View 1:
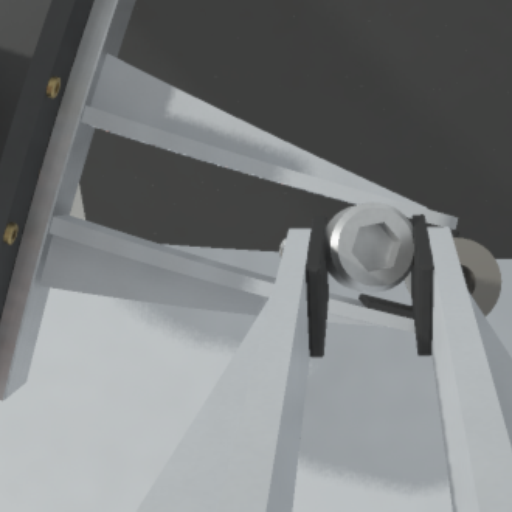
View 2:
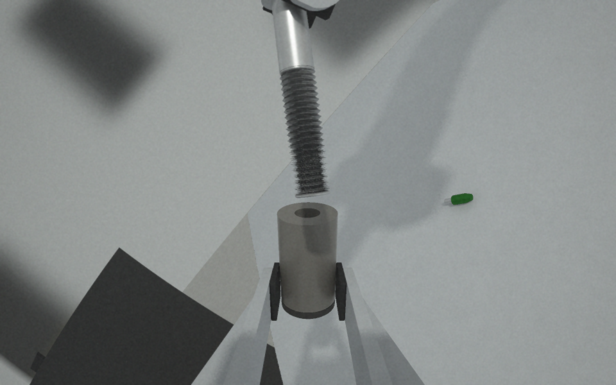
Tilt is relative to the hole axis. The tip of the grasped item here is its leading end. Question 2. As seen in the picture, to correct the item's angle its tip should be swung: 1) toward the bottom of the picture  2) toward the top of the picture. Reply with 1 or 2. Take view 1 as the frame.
2
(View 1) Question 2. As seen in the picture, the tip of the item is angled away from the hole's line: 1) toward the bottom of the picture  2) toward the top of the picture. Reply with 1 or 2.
1
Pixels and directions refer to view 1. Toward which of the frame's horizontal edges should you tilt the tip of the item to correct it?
Toward the top edge
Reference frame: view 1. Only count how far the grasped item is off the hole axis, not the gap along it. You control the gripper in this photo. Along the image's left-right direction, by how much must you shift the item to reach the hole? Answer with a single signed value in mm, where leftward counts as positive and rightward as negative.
-32.8 mm
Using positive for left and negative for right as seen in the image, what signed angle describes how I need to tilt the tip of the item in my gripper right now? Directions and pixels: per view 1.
-16.5°
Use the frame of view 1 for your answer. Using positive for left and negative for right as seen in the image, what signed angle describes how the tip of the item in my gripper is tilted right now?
16.5°
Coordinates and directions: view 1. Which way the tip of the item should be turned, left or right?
It should be turned to the right.
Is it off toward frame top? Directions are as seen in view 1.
Yes
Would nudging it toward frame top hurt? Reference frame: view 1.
Yes
